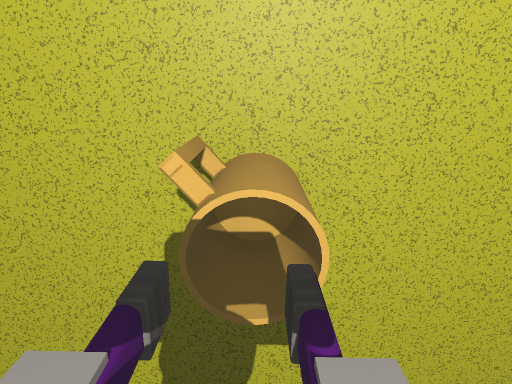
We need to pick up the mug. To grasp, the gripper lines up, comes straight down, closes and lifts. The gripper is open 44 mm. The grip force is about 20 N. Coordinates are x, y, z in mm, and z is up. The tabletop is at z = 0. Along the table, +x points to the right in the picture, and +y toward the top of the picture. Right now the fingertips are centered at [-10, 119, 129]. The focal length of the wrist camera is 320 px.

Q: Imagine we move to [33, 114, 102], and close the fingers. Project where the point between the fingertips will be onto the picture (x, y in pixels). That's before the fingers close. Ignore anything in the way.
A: [325, 263]

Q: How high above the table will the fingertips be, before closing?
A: 102 mm

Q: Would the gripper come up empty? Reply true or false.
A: true

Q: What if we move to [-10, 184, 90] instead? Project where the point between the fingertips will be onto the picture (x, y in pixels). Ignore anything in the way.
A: [232, 107]

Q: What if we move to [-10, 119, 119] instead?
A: [229, 274]
